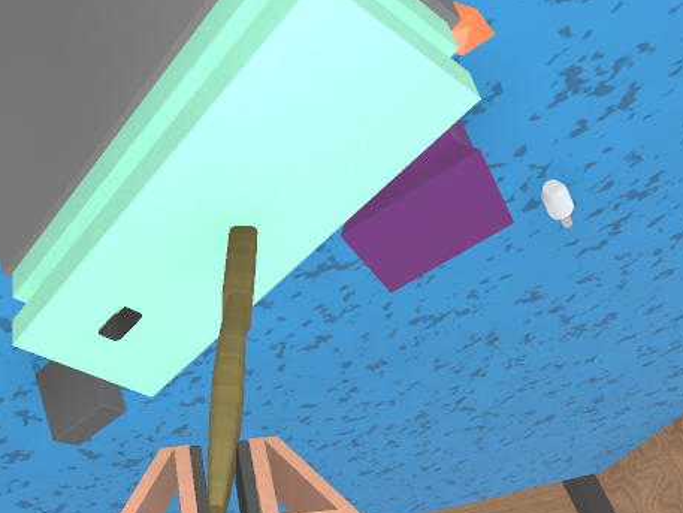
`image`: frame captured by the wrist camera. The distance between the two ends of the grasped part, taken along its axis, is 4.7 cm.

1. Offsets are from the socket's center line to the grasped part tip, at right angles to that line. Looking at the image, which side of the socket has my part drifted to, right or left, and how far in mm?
Right, 19.4 mm
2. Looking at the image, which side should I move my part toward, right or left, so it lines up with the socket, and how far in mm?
Left, 19.4 mm
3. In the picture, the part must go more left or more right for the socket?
More left
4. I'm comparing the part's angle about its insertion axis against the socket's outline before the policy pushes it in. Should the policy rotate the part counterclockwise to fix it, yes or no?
No.
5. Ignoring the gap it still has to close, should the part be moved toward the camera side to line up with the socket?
No
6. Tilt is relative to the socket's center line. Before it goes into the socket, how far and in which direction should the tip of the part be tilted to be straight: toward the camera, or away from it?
7° toward the camera
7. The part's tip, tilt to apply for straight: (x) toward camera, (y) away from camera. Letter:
x
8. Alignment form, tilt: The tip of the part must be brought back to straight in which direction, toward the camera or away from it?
The tip must be brought back 7° toward the camera.
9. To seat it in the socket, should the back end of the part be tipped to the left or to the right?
right
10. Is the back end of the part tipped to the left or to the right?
left
